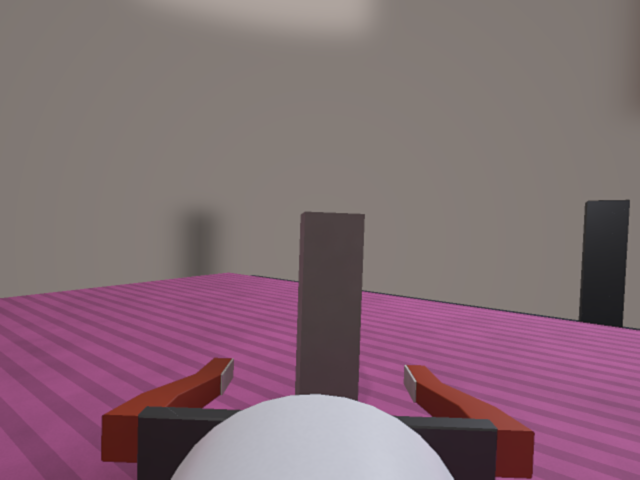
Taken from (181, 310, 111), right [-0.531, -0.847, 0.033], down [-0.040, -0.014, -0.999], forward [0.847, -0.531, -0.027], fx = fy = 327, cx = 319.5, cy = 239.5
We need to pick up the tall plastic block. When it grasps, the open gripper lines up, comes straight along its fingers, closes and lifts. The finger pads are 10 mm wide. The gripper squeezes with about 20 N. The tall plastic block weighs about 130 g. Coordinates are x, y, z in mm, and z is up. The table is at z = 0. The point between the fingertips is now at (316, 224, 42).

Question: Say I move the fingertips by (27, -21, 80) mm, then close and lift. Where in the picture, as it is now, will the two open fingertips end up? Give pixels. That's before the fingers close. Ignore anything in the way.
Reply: (257, 210) and (399, 215)

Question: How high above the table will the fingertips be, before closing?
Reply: 122 mm

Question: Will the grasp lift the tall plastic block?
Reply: Yes.

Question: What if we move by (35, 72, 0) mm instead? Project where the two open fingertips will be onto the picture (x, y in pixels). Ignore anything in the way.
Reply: (58, 369) and (237, 376)

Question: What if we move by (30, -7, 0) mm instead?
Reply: (230, 346) and (374, 351)
